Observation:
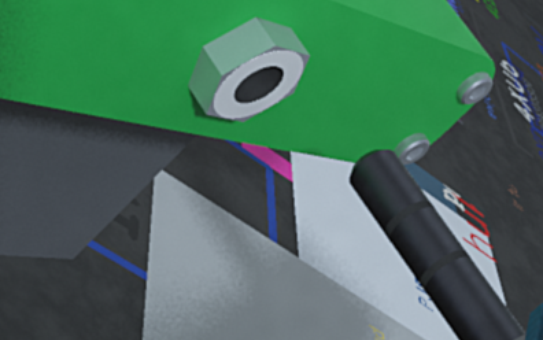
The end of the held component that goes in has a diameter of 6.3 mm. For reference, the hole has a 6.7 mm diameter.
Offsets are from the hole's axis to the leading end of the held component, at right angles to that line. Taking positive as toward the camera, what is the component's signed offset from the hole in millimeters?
-0.7 mm
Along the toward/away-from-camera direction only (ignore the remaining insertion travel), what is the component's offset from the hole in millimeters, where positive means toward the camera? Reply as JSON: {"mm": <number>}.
{"mm": -0.7}
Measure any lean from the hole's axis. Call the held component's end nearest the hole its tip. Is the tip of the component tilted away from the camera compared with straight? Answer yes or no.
yes
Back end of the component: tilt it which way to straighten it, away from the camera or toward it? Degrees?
Away from the camera, 2°
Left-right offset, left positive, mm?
-5.4 mm
